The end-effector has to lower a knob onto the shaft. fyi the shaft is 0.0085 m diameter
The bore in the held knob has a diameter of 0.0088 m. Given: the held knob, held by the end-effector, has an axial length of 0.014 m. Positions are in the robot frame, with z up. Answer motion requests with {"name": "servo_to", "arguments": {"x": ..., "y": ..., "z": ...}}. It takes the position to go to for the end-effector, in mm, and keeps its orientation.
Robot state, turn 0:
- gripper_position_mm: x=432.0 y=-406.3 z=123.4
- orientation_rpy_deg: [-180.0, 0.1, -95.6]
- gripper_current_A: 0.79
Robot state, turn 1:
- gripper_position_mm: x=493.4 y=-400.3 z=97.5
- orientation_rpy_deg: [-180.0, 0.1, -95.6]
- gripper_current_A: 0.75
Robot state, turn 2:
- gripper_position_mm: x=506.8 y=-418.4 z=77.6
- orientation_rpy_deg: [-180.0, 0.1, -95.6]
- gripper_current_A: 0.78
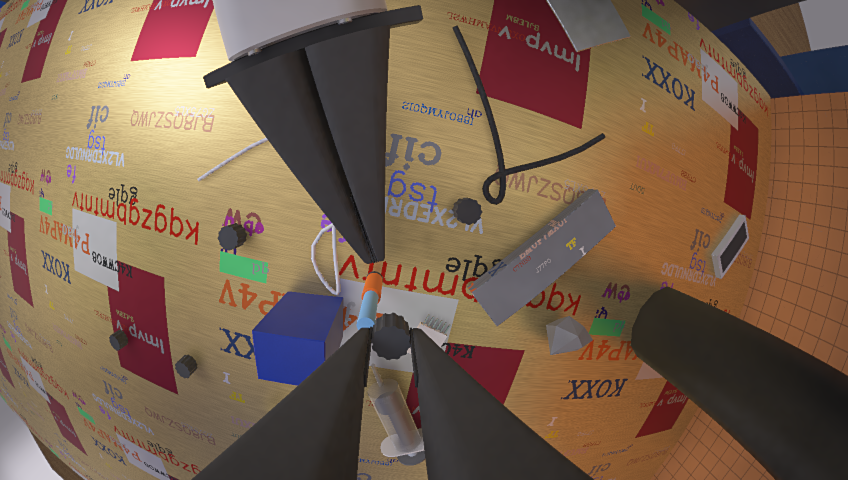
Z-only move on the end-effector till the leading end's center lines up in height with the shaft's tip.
{"name": "servo_to", "arguments": {"x": 506.8, "y": -418.4, "z": 77.4}}

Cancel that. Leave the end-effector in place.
{"name": "servo_to", "arguments": {"x": 506.8, "y": -418.4, "z": 77.6}}
